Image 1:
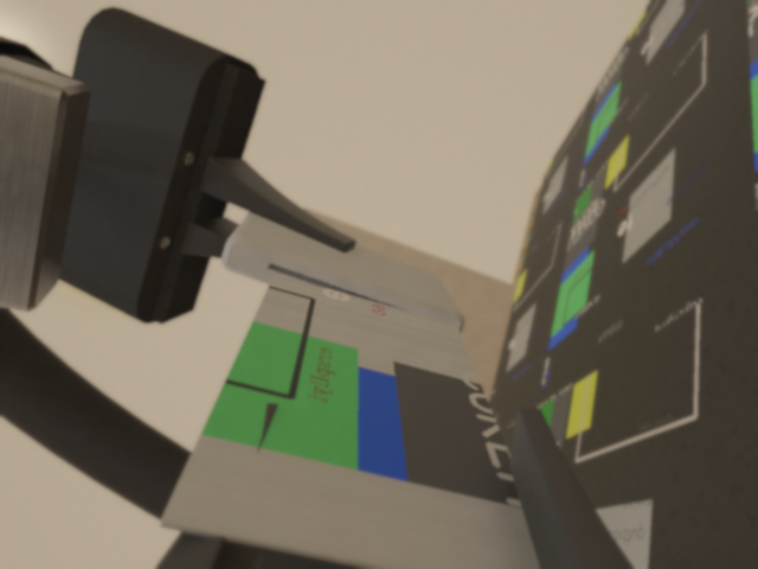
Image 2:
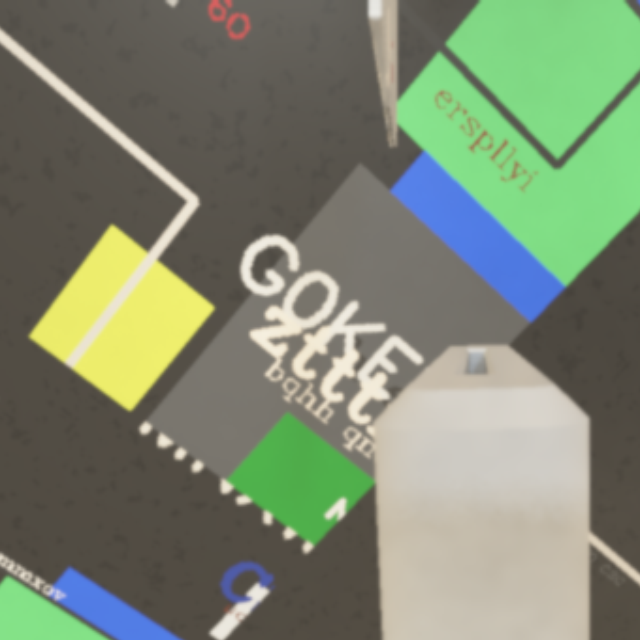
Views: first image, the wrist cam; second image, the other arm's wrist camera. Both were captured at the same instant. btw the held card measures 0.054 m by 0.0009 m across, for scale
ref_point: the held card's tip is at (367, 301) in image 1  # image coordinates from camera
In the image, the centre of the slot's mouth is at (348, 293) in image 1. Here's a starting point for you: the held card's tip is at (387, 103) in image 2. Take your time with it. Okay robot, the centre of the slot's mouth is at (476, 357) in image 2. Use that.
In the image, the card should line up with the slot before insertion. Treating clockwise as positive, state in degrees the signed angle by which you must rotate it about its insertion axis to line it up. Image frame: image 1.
+5°

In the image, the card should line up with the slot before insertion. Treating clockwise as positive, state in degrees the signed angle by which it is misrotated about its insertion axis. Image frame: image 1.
-5°

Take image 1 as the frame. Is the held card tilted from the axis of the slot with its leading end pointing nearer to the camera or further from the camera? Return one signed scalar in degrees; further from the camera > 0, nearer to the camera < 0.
-1
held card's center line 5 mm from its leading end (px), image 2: (387, 51)

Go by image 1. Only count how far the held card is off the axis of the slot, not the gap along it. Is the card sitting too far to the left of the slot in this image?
No

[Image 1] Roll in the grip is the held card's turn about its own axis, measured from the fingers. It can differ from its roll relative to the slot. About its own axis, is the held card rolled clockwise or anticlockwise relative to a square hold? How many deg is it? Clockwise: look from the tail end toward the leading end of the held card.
18° clockwise

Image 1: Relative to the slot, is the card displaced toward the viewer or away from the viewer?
Toward the viewer

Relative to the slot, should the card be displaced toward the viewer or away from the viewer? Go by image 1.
Away from the viewer
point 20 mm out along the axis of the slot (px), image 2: (471, 162)
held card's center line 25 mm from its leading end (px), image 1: (368, 342)

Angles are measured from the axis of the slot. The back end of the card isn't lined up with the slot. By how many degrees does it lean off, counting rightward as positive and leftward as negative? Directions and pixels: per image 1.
-3°

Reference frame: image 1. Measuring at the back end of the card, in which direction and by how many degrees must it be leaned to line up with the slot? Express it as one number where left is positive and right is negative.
-3°
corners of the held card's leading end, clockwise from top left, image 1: (279, 274), (452, 323), (451, 326), (278, 277)
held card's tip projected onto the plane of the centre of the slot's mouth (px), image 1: (362, 272)
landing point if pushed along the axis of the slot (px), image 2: (397, 358)
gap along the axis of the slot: 26 mm
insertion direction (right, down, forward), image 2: [0.03, 0.99, 0.16]
